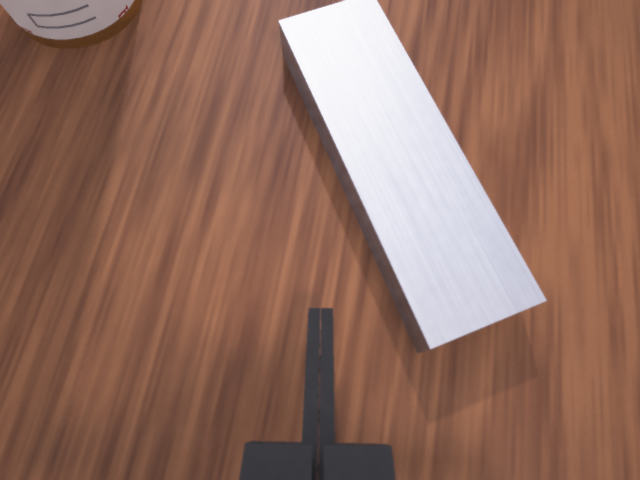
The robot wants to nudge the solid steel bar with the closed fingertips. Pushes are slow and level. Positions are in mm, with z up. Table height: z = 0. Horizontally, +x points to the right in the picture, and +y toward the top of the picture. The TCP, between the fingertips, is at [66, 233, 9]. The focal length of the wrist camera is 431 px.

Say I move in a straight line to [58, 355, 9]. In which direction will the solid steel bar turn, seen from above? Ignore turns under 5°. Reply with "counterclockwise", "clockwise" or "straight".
clockwise

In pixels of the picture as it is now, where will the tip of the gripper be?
[301, 8]

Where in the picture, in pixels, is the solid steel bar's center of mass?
[392, 157]

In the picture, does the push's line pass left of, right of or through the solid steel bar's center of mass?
Left of it
